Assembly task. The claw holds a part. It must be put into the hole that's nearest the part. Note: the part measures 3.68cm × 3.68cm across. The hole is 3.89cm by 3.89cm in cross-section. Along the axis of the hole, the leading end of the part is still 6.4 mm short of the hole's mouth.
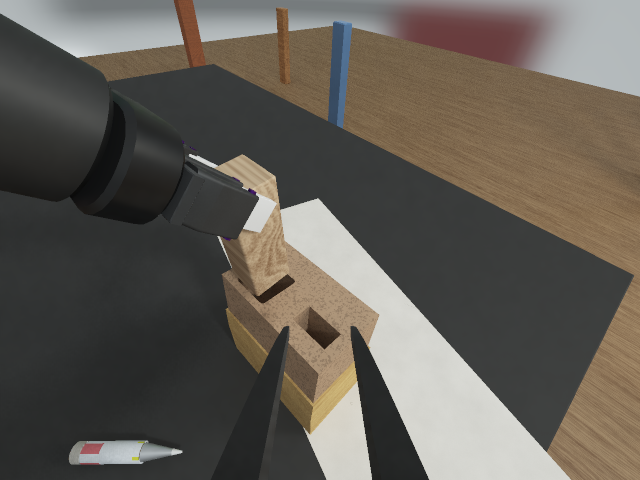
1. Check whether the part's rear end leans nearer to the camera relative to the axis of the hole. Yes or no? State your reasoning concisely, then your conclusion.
If it were straight, the part would be seen about 43° from end-on
It's seen about 36° from end-on
Its rear end leans 43 - 36 = 7° nearer to the camera, so its tip points further from the camera
Answer: Yes

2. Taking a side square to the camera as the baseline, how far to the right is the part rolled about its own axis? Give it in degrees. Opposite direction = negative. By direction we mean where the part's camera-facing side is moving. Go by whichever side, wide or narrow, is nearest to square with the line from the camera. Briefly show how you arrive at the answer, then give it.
Across its tip, its midline runs from (246, 284) to (276, 261)
Square to the camera, that would run from (242, 277) to (280, 267)
So it's rolled about 26° to the right
Answer: +26

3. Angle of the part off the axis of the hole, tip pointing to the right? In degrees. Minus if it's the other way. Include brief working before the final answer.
Tip at (261, 272)
50 mm back along its center line: (252, 236)
If it were straight, that would be at (259, 230)
The difference has a component of 7.3 px to the left
At about 1.28 px/mm, that's 7.3 / 1.28 = 5.7 mm
Its rear end leans asin(5.7 / 50) = 7° that way, so its tip points to the right
Answer: +7

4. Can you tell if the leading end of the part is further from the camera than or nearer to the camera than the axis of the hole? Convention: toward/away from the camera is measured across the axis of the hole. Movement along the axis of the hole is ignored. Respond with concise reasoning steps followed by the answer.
Tip at (261, 272), hole at (266, 280)
Gap along the axis ≈ 6.4 mm
Pushed straight in, it lands at (261, 277)
Its miss has a component of 3.4 px further from the camera
Scale that way ≈ 0.82 px/mm
Offset = 3.4 / 0.82 = 4.1 mm
Answer: Further

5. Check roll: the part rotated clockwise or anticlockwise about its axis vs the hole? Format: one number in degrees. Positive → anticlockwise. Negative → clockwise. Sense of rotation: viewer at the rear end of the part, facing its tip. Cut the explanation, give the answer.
0
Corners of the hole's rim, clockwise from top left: (236, 278), (269, 258), (296, 281), (262, 304)
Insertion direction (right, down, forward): [-0.09, 0.75, 0.66]
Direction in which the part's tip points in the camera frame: [0.00, 0.65, 0.76]
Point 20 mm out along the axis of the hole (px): (265, 265)
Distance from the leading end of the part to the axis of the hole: 5.6 mm
